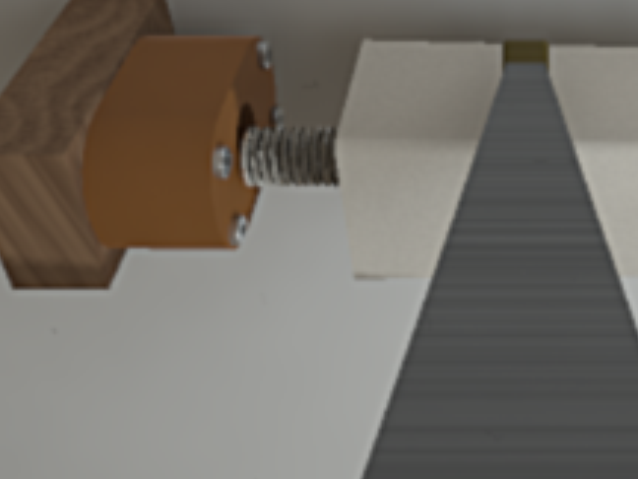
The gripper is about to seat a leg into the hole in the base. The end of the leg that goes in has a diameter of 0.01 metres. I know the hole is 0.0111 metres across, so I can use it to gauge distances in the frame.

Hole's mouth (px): [246, 135]
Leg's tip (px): [249, 156]
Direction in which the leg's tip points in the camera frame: [-1.00, -0.01, 0.02]
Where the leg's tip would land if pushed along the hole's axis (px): [243, 156]
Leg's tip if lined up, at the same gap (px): [252, 135]
